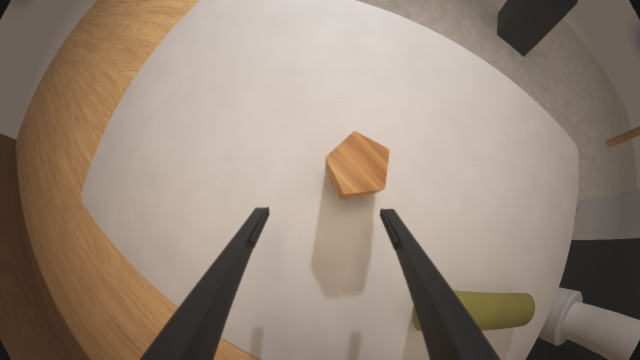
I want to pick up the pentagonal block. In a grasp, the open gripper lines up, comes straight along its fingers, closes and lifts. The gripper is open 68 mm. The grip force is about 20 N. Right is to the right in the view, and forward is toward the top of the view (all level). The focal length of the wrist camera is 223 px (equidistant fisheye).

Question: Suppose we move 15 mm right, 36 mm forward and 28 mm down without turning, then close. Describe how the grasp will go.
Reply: It's held firmly, and lifts cleanly.
